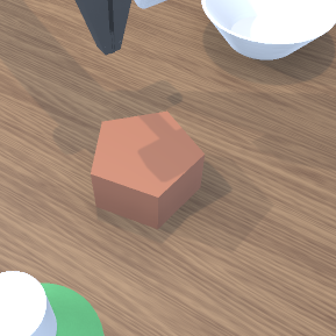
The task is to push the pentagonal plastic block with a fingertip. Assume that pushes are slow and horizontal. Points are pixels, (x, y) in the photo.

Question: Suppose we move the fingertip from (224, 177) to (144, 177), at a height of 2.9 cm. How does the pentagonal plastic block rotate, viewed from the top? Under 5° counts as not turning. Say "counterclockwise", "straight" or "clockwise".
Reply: clockwise
